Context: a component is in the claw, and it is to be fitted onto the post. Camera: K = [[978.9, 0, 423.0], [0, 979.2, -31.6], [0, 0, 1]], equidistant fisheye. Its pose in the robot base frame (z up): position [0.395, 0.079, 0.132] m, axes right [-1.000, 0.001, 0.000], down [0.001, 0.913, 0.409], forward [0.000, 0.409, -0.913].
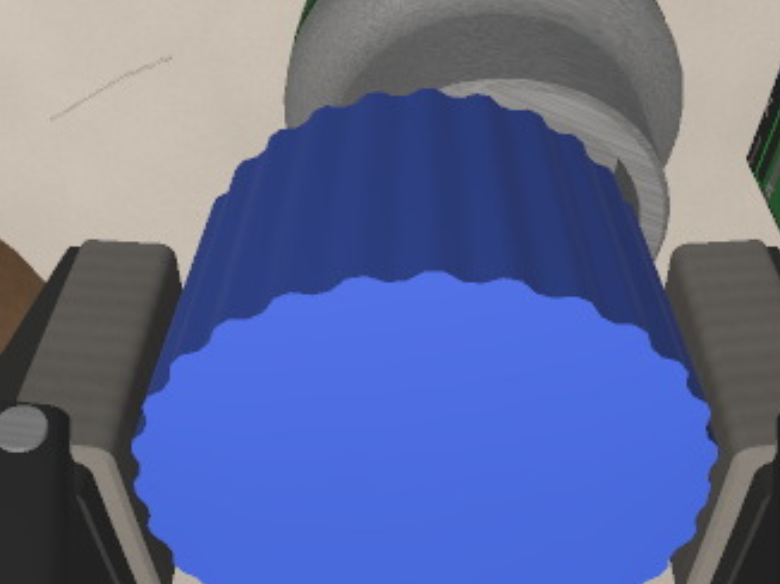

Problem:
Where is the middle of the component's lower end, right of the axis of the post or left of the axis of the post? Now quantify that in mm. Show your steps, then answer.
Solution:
Leading end at (422, 292), post at (497, 233)
Gap along the axis ≈ 11.9 mm
Pushed straight on, it lands at (422, 223)
Its miss has a component of 74.4 px left
Scale that way ≈ 8.47 px/mm
Offset = 74.4 / 8.47 = 8.8 mm
Answer: left, 8.8 mm
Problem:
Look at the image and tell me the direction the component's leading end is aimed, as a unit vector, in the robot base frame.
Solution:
[0.01, 0.13, -0.99]
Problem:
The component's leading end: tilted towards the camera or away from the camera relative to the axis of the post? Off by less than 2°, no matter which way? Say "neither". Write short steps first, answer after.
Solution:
If it were straight, the component would be seen about 43° from end-on
It's seen about 36° from end-on
Its back end leans 43 - 36 = 7° towards the camera, so its leading end points away from the camera
Answer: away
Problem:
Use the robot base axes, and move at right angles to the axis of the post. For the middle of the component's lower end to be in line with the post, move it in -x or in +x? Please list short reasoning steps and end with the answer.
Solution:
Move right ≈ 8.8 mm, along [-1.00, -0.06, 0.00]
Move away from the camera ≈ 2.1 mm, along [-0.06, 1.00, 0.00]
x: 8.8 × -1.0 + 2.1 × -0.06 = -8.9 mm
Answer: -x
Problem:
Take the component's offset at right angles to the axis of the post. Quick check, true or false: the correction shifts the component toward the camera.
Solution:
False
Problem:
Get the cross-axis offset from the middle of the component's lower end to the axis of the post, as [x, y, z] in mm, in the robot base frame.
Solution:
[-8.9, 1.6, 0.0]
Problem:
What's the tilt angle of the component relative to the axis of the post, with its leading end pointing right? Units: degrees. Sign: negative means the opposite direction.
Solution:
-1
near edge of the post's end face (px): (493, 89)
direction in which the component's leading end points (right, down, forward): [-0.01, -0.29, 0.96]
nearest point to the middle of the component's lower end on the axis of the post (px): (504, 301)
